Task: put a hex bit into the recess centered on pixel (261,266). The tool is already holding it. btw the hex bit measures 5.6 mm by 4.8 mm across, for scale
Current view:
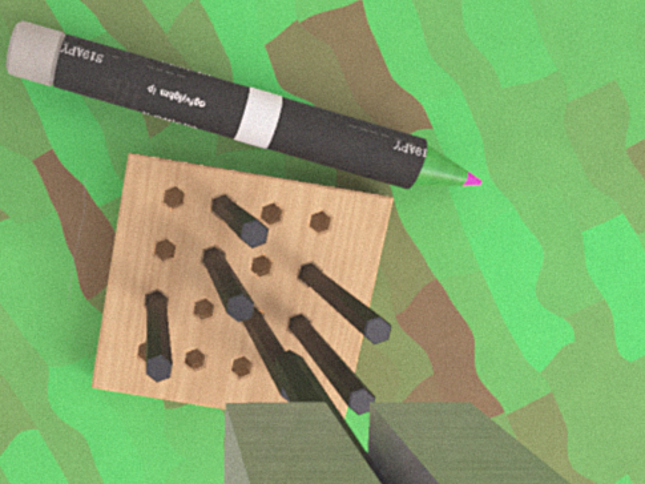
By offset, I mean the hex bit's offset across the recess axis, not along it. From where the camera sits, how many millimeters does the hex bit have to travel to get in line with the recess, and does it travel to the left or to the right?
4.9 mm, to the right
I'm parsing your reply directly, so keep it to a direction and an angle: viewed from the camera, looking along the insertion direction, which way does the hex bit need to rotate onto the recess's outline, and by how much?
clockwise 10°
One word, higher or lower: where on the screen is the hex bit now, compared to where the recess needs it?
lower
